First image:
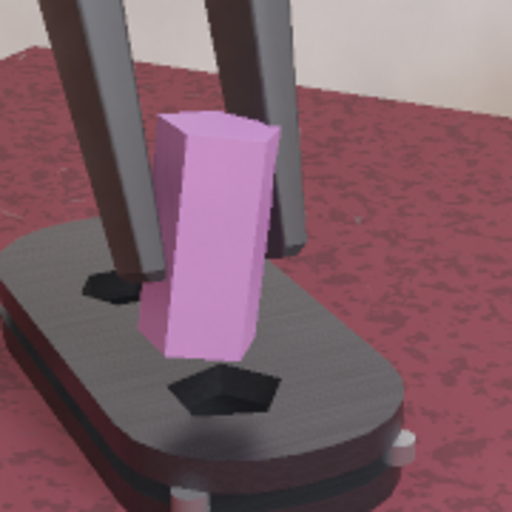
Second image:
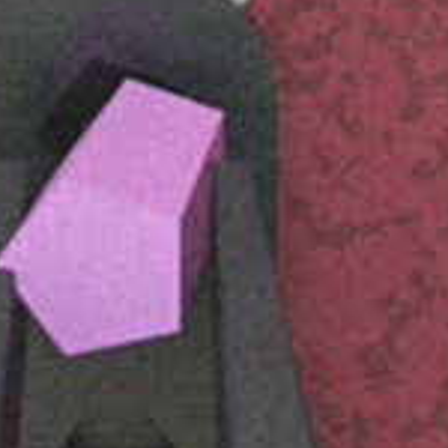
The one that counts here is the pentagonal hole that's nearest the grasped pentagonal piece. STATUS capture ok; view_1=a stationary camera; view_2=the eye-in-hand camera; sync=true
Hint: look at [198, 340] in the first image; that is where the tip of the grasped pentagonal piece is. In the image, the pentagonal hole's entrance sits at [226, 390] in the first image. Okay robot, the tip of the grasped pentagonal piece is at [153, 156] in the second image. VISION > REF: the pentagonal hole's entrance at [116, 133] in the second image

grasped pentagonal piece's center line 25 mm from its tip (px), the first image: [218, 161]
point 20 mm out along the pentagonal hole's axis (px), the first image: [221, 258]
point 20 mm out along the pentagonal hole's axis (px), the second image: [112, 193]
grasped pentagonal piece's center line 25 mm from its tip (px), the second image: [106, 249]
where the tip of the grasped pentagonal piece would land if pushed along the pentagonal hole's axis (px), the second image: [153, 132]
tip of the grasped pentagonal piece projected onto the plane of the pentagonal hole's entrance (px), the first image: [200, 397]

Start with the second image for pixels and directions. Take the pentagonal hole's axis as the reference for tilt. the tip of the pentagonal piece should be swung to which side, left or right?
left

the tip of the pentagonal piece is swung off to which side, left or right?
right

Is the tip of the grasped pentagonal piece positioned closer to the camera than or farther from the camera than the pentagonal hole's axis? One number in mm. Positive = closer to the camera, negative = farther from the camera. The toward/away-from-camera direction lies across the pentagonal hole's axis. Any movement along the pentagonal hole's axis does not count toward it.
0.3

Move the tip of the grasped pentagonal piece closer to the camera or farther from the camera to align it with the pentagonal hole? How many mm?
farther, 0.3 mm

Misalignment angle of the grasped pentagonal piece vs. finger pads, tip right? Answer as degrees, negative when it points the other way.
9

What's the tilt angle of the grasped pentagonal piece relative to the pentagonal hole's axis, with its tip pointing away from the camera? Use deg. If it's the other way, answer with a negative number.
-2

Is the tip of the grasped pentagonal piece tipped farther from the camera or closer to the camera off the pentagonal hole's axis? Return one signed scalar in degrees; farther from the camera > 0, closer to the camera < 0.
-2

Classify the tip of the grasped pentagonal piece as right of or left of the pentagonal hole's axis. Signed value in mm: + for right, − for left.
3.9

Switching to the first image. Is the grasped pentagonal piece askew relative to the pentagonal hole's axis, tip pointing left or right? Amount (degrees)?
left, 8°

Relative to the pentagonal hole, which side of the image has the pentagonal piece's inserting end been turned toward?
Left

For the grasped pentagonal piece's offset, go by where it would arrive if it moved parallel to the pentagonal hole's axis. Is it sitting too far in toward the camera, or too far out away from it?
Too far in toward the camera
